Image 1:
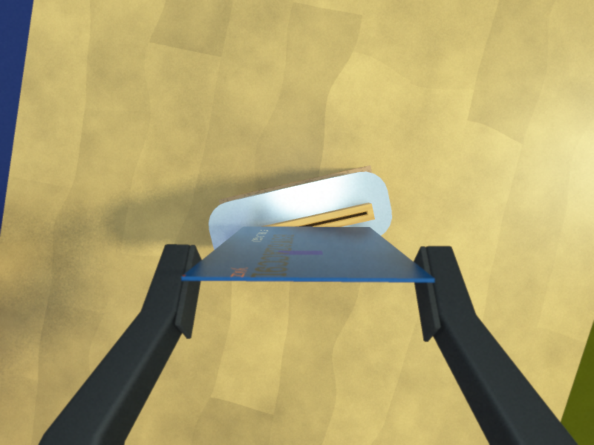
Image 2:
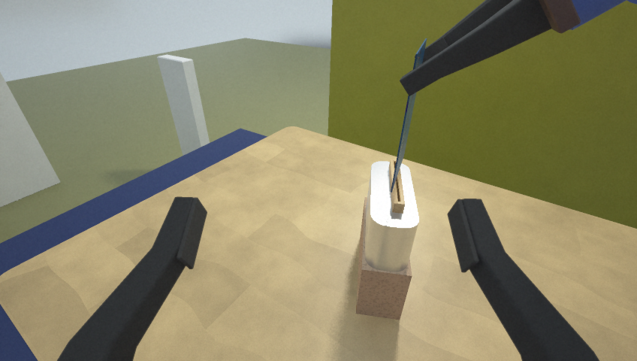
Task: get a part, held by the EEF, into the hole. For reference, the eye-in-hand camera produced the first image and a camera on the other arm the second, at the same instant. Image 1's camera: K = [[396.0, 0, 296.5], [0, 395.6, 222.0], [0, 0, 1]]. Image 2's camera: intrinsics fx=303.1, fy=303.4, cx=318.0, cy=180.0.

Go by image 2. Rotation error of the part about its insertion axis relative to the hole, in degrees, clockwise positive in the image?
+13
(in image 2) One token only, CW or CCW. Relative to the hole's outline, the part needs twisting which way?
CCW
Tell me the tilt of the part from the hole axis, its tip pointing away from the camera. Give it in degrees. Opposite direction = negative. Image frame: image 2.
0
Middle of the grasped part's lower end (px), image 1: (306, 227)
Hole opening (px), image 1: (306, 226)
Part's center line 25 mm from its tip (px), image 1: (306, 236)
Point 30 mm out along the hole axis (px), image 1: (306, 236)
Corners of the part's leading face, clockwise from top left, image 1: (246, 226), (366, 226), (366, 229), (246, 228)
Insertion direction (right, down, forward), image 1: [0.02, -0.11, 0.99]
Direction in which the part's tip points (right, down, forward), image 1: [0.02, -0.12, 0.99]
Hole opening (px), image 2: (396, 179)
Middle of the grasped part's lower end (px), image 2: (397, 172)
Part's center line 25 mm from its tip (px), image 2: (403, 141)
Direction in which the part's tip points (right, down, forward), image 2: [-0.02, 0.83, 0.55]
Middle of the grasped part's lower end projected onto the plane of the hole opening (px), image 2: (396, 179)
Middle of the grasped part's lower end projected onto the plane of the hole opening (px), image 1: (306, 226)
